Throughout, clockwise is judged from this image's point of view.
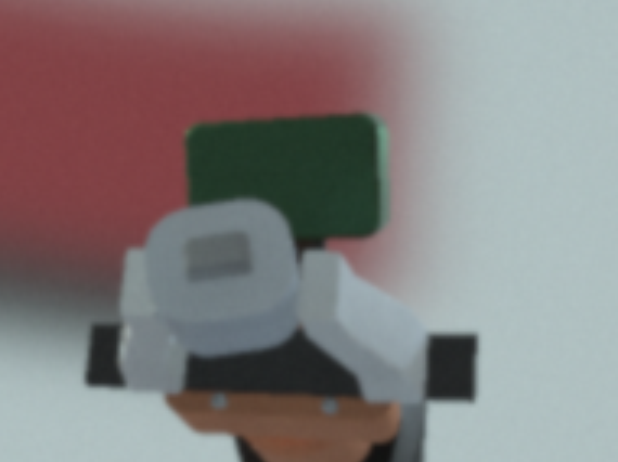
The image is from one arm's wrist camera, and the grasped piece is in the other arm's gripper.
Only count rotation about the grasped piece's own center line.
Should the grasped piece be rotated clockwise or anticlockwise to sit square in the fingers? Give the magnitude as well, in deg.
12° clockwise
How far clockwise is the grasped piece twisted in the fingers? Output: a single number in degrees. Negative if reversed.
-12
